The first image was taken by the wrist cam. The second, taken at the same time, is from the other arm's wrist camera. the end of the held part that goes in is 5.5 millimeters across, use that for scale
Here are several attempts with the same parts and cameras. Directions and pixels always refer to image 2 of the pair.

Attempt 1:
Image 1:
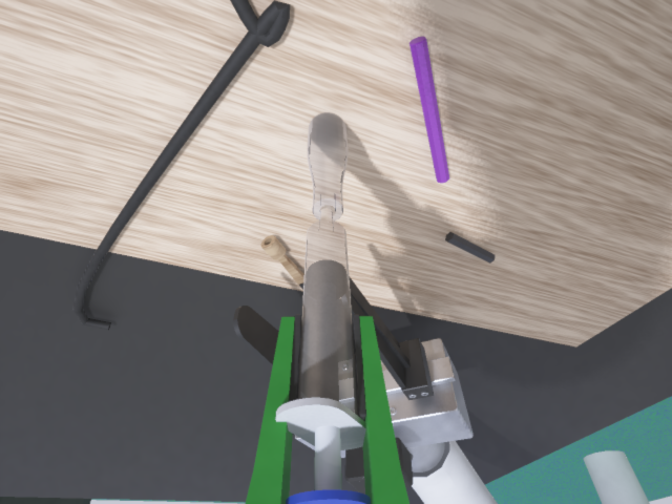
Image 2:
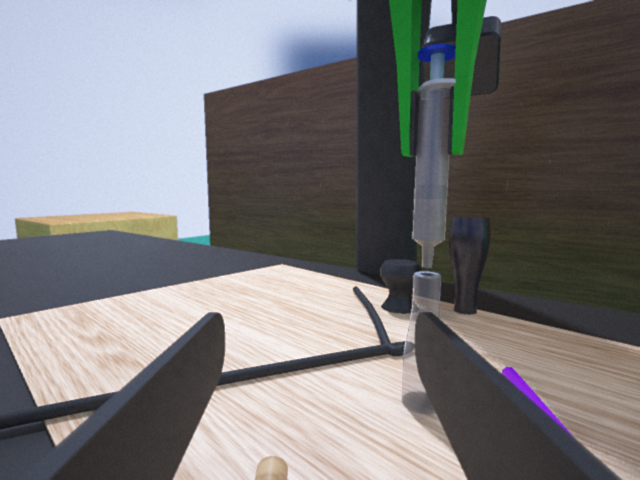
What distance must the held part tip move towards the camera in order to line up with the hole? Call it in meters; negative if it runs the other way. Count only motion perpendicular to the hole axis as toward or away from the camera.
0.0020

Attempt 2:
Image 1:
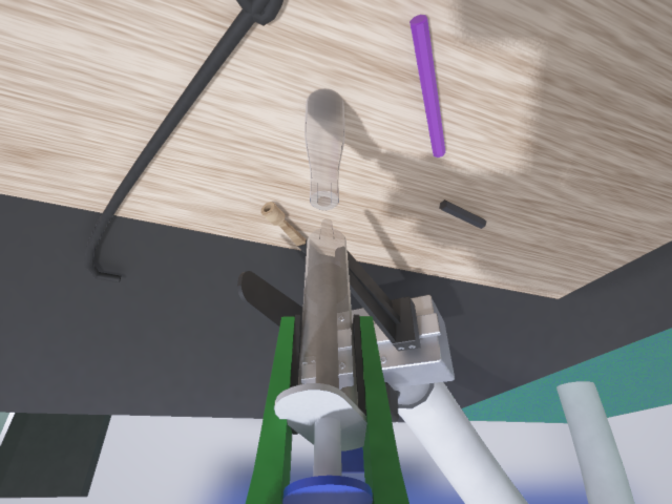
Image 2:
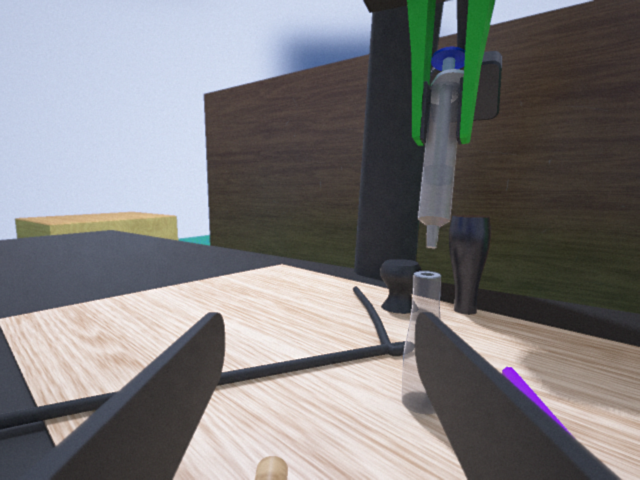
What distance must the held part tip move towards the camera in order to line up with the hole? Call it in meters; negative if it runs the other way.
0.0011

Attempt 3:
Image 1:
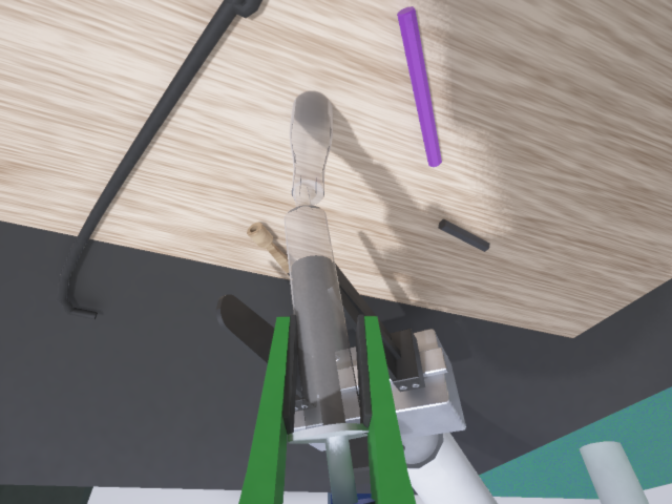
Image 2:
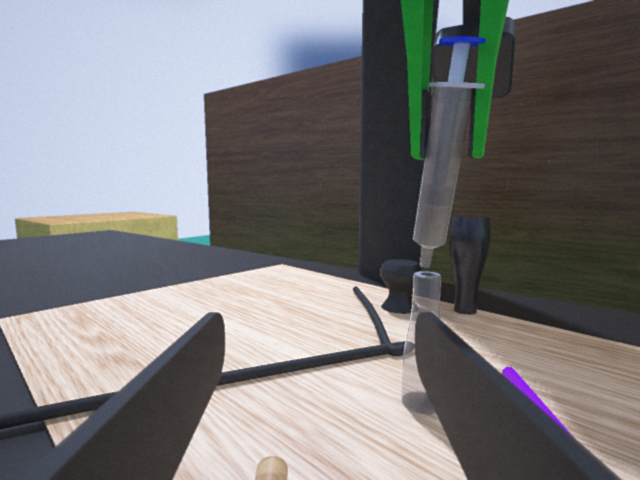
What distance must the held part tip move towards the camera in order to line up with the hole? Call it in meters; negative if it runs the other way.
0.0046

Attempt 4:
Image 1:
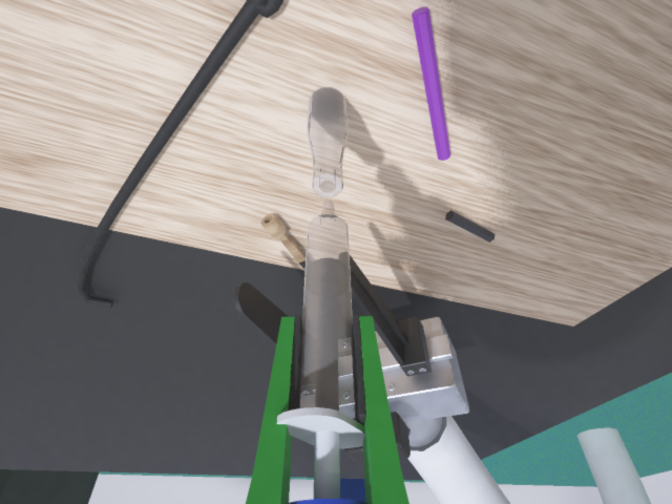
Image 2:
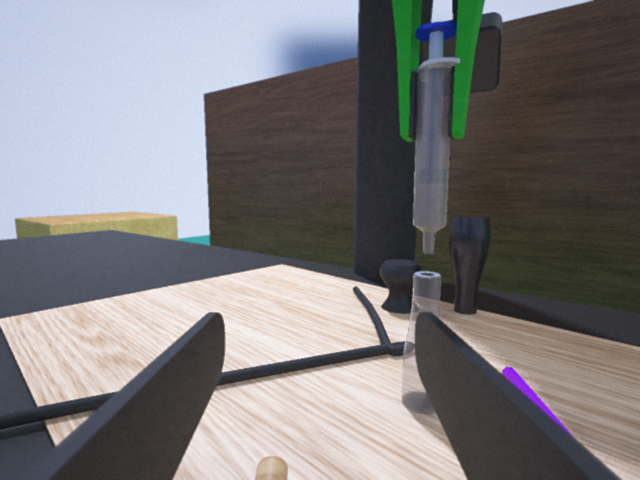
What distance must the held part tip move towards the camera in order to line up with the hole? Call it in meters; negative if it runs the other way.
-0.0003
